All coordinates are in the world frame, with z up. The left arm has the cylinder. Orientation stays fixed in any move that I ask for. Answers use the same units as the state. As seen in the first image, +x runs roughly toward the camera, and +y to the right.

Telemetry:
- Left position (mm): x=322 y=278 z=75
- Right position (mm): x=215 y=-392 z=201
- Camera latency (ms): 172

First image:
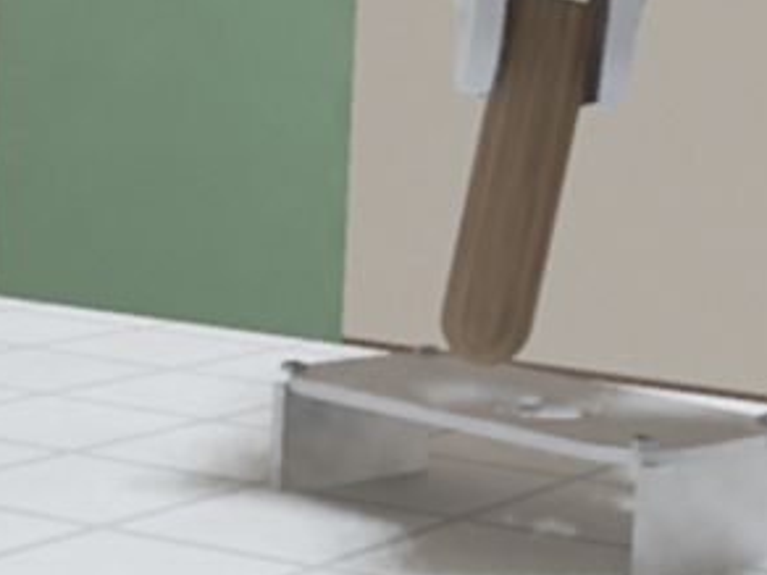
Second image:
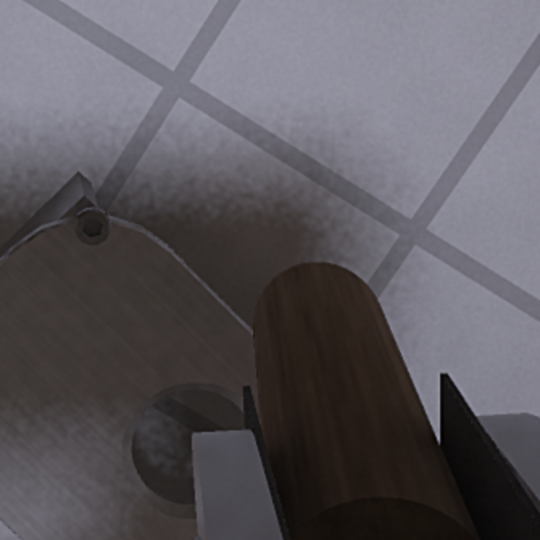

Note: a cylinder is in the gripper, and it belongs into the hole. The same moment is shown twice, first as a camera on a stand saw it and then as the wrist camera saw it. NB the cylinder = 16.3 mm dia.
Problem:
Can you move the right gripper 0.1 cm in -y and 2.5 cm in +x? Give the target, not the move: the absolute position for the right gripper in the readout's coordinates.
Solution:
x=240 y=-393 z=201
